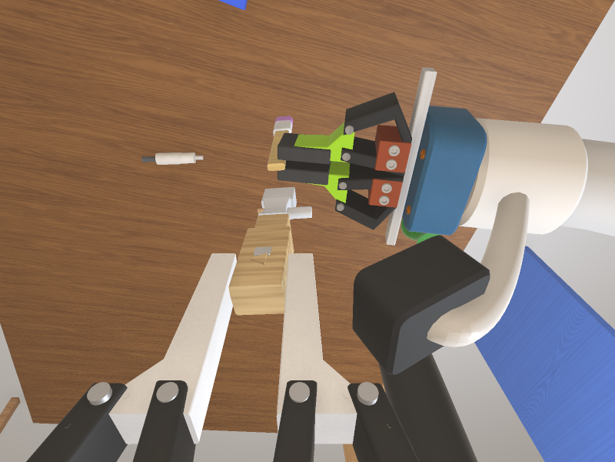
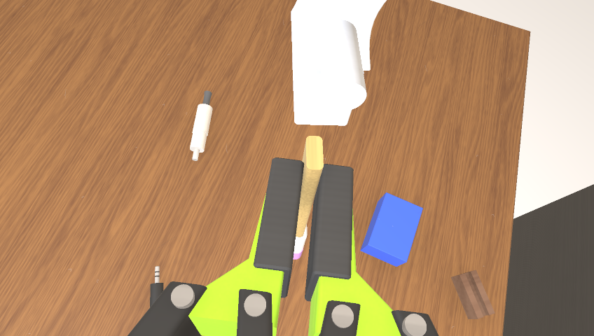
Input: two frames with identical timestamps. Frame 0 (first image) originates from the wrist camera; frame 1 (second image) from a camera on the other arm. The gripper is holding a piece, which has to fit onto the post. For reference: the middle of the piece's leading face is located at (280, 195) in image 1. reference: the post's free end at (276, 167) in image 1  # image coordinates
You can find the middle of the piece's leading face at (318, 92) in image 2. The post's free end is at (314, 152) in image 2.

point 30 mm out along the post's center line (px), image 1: (271, 192)
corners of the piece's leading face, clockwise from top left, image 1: (264, 188), (294, 186), (296, 203), (267, 204)
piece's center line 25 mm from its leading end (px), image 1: (275, 222)
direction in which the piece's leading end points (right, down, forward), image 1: [0.04, -0.56, 0.83]
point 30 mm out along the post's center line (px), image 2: (332, 74)
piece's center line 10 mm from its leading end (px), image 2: (326, 51)
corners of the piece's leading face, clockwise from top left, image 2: (292, 62), (340, 64), (347, 126), (294, 125)
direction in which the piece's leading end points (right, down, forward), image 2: [-0.09, 0.50, 0.86]
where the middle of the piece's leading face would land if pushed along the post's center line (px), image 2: (304, 166)
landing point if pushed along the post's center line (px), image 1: (284, 171)
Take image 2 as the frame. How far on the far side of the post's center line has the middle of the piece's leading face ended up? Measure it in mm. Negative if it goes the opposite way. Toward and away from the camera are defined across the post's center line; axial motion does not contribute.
-4.7
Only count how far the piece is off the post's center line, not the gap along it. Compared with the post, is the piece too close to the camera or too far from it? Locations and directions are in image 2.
Too close
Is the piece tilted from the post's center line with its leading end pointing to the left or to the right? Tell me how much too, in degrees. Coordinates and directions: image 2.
0°
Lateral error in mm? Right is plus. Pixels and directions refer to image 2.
-1.8 mm
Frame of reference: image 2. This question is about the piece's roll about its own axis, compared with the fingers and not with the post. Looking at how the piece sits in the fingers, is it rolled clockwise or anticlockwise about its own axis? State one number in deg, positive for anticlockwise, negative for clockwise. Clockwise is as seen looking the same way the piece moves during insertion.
5
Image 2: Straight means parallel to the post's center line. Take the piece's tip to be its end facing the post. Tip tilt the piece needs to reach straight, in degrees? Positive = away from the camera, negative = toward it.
+3°
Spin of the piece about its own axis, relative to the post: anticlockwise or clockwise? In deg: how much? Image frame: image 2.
1° anticlockwise
